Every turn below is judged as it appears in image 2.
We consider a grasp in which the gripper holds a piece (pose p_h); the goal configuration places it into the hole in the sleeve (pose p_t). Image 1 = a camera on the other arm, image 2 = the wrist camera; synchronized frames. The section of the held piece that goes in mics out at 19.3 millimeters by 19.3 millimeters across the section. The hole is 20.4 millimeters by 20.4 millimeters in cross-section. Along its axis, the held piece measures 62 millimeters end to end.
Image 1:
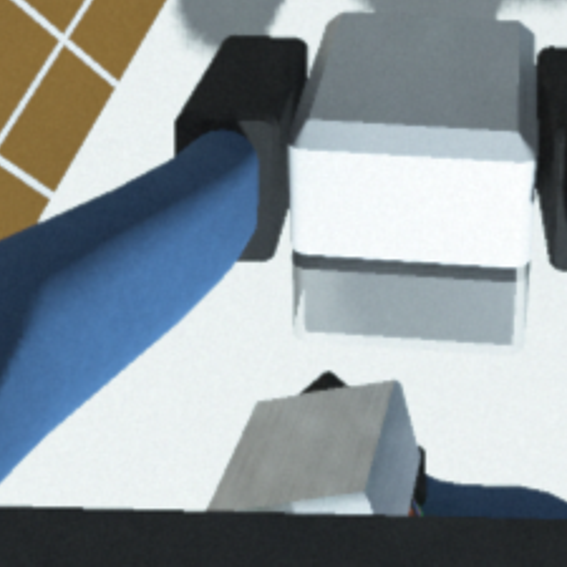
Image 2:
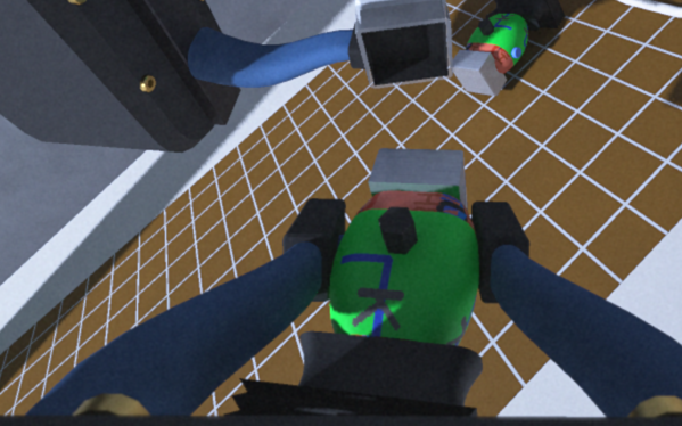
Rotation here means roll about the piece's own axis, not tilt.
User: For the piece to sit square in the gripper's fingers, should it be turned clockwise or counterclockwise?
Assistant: clockwise

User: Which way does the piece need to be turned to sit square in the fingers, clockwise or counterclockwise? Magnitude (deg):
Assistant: clockwise, 8 degrees

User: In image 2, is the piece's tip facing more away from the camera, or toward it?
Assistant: away
